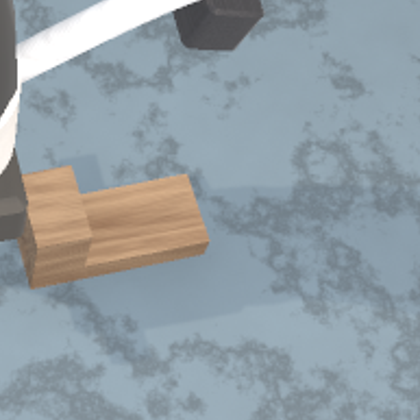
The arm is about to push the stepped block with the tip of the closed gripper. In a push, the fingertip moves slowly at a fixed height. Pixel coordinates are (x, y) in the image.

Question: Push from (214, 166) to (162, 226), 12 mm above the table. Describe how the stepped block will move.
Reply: It slides, and turns clockwise by about 10° (seen from above).
